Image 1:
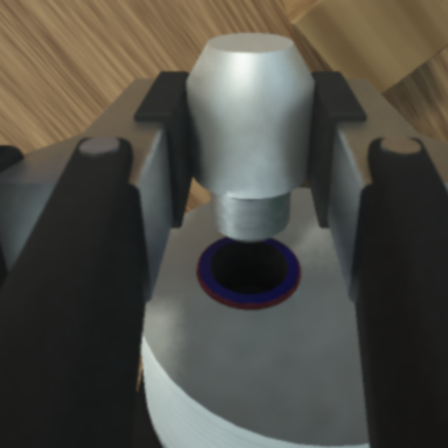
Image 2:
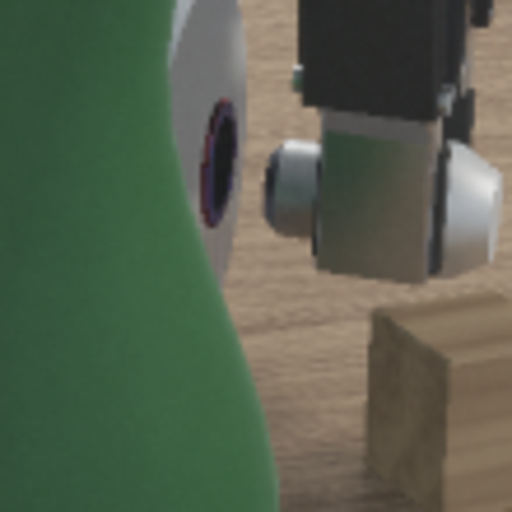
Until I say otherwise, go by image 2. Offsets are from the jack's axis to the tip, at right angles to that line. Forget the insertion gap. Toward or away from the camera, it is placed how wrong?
Too far away from the camera
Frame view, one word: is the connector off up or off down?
down
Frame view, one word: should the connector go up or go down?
up
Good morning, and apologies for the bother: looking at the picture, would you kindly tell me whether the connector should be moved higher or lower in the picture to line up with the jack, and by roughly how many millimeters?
Higher, by 2.6 mm
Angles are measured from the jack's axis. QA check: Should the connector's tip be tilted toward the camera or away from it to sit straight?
The tip should be tilted 2° away from the camera.
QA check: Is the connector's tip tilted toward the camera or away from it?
The tip is tilted 2° toward the camera.
